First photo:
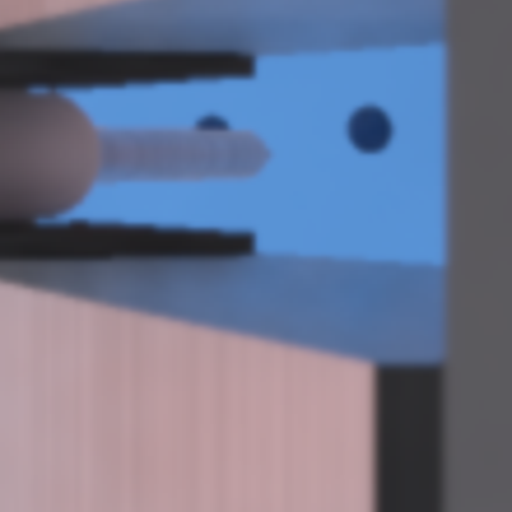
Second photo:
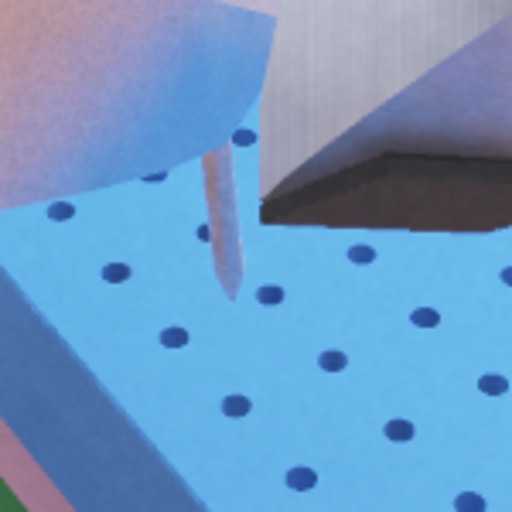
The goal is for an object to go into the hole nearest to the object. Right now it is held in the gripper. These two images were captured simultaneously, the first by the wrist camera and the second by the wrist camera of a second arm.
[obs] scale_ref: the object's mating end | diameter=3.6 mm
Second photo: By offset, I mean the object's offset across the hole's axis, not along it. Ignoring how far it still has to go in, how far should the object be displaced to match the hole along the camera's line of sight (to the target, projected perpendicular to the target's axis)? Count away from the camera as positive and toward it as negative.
-0.8 mm
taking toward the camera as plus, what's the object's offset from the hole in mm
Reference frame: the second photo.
-0.8 mm
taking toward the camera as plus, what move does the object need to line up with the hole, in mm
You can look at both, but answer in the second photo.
+0.8 mm
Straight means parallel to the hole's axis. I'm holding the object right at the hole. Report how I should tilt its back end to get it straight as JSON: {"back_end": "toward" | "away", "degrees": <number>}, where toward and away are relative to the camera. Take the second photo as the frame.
{"back_end": "away", "degrees": 7}
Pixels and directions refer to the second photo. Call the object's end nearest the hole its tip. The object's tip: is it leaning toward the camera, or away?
away
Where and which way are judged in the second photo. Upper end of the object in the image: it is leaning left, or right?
left
